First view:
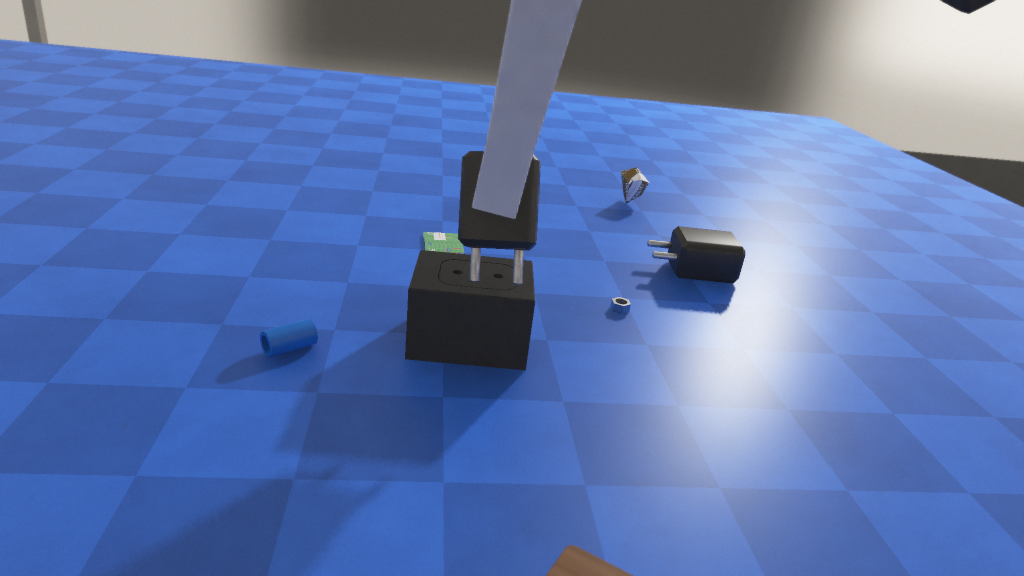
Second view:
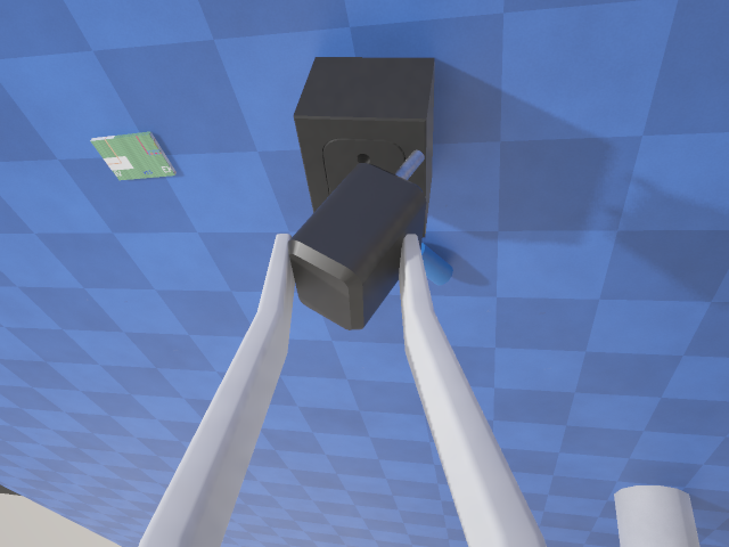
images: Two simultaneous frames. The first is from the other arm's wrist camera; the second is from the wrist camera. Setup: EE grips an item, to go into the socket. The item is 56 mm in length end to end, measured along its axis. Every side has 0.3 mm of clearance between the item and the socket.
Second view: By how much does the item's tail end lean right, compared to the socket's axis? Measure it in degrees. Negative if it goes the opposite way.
-24

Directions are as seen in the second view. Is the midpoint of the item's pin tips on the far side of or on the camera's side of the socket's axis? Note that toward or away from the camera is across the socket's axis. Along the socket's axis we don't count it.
camera's side

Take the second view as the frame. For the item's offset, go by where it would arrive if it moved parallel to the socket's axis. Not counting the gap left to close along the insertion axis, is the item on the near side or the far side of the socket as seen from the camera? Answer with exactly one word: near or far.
near

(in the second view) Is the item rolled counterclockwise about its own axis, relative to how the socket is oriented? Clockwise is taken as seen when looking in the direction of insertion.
no

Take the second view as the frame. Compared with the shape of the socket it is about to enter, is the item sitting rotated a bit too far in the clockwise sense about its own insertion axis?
Yes

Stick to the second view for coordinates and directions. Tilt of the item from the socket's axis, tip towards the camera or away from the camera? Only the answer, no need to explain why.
towards

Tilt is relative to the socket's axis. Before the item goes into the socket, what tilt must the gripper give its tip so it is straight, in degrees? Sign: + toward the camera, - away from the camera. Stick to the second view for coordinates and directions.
-7°
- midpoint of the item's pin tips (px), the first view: [495, 283]
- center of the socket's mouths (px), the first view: [478, 274]
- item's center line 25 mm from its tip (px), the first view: [498, 226]
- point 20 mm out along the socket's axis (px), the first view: [481, 234]
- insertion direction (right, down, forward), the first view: [-0.11, 0.89, 0.44]
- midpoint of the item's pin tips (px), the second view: [417, 175]
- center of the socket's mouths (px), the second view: [365, 179]
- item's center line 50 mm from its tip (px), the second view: [332, 279]
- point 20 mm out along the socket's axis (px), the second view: [356, 219]
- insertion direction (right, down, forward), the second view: [0.15, -0.78, 0.61]
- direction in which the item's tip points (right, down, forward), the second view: [0.55, -0.70, 0.45]
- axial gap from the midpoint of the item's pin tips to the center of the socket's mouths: 5.5 mm
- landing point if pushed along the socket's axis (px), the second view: [418, 164]
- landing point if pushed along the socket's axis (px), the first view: [494, 294]

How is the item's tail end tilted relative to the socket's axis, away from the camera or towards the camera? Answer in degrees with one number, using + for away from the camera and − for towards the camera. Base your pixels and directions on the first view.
25
